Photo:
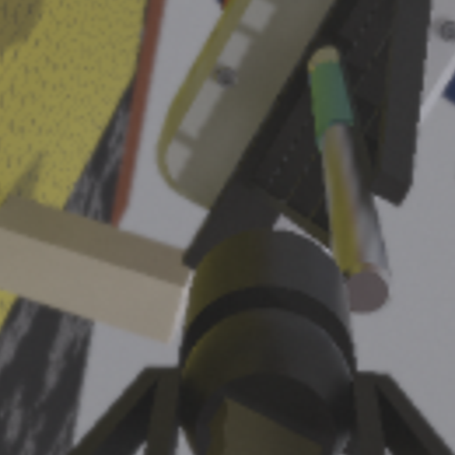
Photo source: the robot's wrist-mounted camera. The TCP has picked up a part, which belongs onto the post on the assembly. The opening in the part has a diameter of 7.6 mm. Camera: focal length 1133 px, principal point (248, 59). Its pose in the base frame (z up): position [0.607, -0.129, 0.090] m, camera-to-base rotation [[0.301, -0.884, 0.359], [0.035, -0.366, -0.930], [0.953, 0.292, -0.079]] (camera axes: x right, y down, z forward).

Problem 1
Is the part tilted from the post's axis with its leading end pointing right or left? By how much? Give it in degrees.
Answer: 0°

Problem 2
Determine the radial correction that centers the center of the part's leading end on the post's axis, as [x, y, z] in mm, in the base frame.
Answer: [3.4, 0.7, 11.2]

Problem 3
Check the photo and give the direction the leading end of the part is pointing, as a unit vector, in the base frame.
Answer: [0.58, -0.81, -0.12]

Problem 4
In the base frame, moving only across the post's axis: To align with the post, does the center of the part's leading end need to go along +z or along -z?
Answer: +z
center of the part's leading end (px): (268, 301)
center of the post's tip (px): (365, 292)
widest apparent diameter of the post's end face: 46 px
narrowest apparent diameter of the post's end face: 41 px
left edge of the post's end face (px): (343, 293)
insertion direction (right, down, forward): [0.03, -0.25, 0.97]
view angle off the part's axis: 27°
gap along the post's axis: 2.5 mm
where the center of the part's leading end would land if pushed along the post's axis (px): (268, 291)
